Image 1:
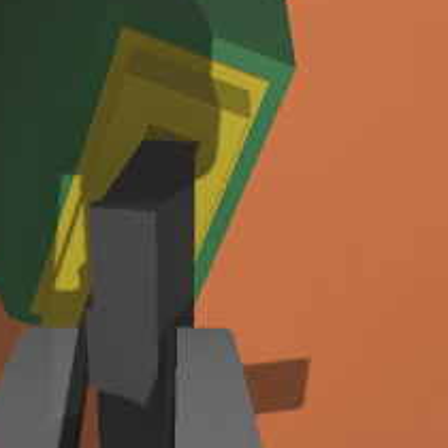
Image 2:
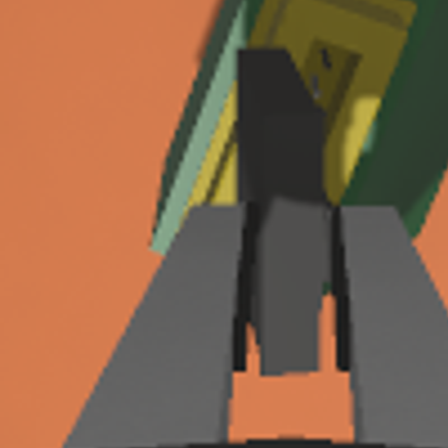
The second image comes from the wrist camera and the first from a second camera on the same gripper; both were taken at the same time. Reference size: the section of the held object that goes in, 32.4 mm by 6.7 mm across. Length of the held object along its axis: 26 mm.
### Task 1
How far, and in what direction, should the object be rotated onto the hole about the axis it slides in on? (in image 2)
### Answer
20 degrees clockwise

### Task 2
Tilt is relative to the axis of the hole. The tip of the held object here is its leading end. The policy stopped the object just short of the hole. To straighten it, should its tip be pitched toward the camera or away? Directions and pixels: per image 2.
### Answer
Its tip should be pitched away from the camera.

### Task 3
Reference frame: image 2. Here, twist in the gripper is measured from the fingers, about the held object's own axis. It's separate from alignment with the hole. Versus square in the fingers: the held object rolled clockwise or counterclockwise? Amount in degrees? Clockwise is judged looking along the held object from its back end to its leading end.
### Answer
0°

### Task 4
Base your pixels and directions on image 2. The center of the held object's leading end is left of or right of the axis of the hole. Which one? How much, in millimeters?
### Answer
Left, 5 mm

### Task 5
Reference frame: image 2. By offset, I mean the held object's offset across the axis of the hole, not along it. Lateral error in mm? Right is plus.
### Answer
-5 mm

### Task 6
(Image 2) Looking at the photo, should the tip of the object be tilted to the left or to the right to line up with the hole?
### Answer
To the right.

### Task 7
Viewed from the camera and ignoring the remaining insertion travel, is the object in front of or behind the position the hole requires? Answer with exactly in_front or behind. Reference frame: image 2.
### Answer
in_front

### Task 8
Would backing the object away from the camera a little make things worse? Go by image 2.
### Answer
No
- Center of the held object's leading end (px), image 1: (170, 258)
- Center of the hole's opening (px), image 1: (134, 240)
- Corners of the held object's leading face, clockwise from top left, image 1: (143, 138), (196, 141), (193, 366), (147, 362)
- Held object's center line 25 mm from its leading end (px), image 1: (128, 347)
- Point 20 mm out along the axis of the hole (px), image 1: (121, 314)
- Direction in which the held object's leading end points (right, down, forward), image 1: [0.17, -0.50, 0.85]
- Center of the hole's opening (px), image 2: (295, 153)
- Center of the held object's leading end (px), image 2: (259, 159)
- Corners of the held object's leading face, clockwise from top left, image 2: (235, 47), (285, 45), (282, 265), (235, 268)
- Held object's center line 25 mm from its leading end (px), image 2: (290, 244)
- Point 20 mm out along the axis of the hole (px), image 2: (301, 208)
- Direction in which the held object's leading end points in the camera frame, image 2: [-0.18, -0.32, 0.93]
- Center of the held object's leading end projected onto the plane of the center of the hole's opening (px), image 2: (259, 149)
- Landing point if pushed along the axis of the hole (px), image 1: (171, 245)
